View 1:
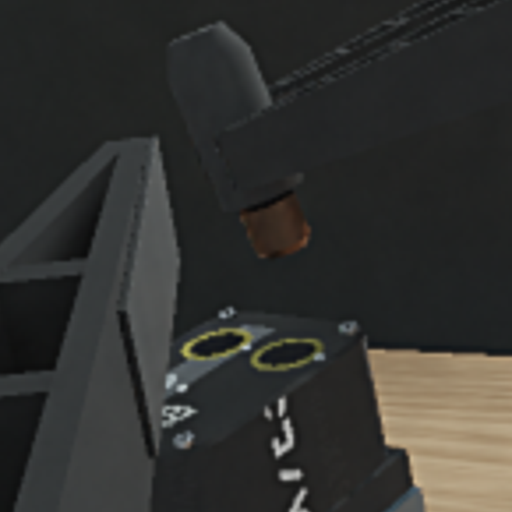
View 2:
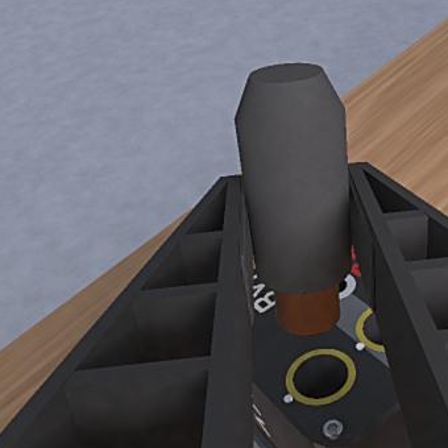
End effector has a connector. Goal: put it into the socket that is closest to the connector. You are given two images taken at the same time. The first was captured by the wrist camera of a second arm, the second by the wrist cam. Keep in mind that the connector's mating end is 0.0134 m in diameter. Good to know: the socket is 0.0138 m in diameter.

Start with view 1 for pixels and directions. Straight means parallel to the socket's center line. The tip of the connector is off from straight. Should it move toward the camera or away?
away

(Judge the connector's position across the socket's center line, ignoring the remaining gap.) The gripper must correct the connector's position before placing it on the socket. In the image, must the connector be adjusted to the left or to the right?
To the left

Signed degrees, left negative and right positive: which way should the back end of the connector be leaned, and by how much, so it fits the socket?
+10°

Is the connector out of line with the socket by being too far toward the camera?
No
